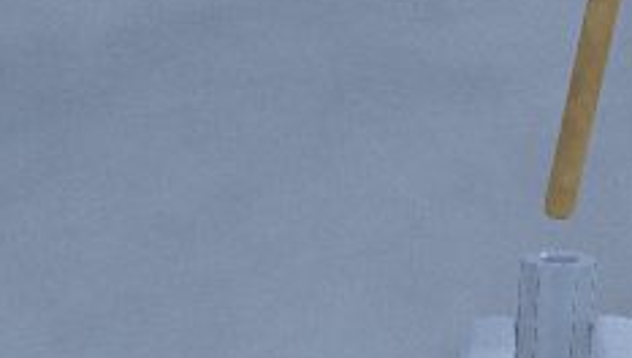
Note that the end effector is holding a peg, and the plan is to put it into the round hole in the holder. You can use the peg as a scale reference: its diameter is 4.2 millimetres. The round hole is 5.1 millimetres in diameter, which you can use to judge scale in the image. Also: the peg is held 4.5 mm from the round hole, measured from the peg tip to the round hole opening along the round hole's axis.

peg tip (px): (557, 216)
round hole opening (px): (558, 258)
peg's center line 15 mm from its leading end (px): (579, 112)
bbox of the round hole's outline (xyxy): [539, 253, 577, 263]
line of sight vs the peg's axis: 73°
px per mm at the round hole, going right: 7.5
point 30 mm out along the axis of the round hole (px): (571, 31)
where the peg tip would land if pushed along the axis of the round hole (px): (555, 248)

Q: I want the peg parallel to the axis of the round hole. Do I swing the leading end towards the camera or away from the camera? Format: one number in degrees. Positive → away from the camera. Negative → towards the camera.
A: -6

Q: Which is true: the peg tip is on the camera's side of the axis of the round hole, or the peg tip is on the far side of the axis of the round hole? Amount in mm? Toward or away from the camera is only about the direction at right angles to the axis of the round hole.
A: 6 mm to the far side

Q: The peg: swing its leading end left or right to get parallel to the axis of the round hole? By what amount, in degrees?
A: 9° right

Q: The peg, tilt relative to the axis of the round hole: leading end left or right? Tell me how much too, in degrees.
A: 9° left
